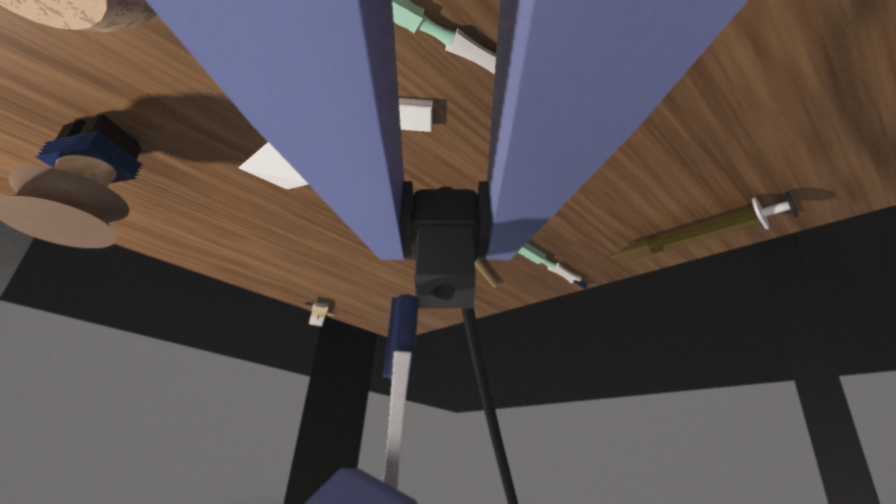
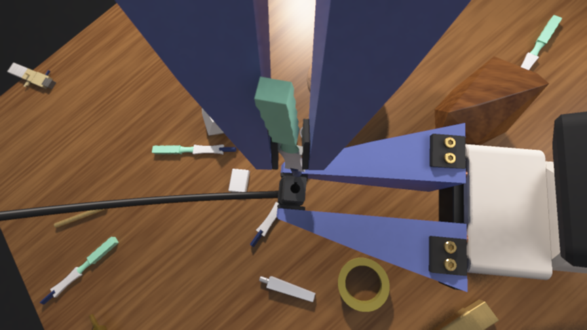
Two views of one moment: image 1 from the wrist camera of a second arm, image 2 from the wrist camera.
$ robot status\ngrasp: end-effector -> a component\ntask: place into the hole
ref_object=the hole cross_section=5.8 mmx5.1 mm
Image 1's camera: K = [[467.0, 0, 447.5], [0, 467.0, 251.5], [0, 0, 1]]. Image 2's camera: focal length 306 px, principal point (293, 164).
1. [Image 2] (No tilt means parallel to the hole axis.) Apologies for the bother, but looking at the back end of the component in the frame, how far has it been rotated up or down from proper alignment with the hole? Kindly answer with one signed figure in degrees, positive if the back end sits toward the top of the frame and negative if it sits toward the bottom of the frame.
+3°

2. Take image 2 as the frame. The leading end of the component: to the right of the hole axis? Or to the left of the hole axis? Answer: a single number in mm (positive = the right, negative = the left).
0.6

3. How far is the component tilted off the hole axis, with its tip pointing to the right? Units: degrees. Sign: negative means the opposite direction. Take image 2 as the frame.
10

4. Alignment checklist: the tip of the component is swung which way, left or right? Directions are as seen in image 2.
right

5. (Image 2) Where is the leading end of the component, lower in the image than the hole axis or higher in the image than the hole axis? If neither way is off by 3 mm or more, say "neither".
higher

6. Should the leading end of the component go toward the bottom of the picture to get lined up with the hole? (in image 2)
yes

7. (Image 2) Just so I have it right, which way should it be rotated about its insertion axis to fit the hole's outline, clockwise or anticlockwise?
Anticlockwise

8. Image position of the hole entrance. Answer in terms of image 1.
(445, 292)

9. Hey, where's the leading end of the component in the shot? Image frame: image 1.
(407, 299)

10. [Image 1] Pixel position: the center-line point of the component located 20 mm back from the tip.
(398, 396)

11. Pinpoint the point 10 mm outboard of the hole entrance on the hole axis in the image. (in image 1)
(445, 332)

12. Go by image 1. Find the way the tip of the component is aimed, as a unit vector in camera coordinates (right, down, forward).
[0.03, -0.83, 0.56]

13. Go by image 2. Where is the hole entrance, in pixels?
(295, 188)

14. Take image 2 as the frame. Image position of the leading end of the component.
(296, 172)

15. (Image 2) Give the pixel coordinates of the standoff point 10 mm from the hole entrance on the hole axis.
(297, 186)

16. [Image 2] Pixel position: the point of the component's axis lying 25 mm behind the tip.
(293, 161)

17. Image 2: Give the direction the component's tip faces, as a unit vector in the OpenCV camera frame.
[0.07, 0.22, 0.97]

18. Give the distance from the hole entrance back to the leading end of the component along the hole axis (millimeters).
1.9 mm

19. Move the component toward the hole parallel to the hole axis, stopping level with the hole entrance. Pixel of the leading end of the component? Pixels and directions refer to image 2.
(296, 173)

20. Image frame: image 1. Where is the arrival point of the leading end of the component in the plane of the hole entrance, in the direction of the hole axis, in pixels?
(408, 292)
